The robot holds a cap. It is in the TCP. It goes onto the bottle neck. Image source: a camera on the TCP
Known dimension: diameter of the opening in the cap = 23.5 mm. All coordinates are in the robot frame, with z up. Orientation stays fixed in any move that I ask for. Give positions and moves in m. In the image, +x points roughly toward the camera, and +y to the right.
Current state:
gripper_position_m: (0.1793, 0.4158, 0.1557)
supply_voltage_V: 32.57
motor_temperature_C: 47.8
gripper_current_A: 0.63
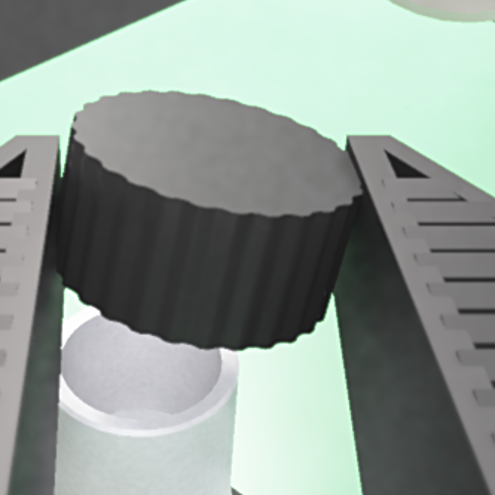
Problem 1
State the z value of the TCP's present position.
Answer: 0.1557
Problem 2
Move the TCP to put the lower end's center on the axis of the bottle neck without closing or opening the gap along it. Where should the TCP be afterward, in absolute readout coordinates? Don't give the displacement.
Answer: (0.1799, 0.4108, 0.1557)
